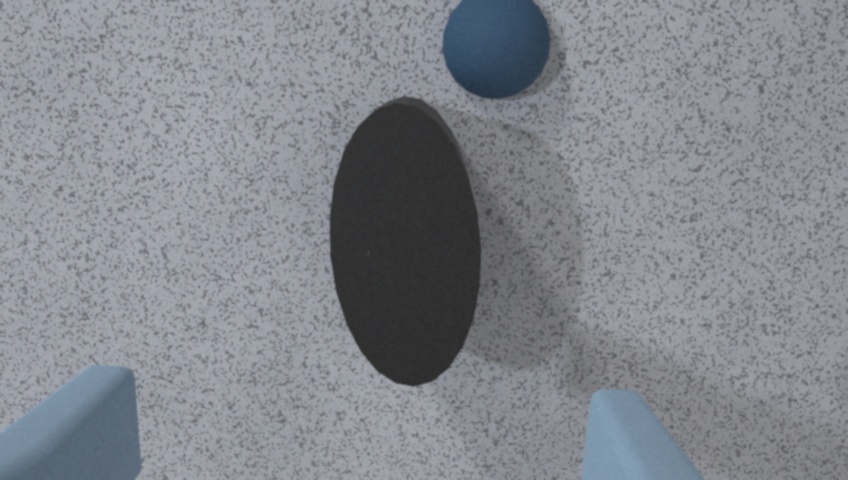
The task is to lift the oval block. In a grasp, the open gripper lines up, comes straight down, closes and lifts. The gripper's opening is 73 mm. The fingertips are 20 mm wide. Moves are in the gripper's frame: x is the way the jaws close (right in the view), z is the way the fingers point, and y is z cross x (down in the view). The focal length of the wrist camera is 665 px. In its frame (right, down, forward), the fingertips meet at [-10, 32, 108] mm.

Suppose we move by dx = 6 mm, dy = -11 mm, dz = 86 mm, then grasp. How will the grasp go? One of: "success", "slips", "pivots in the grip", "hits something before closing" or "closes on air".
success
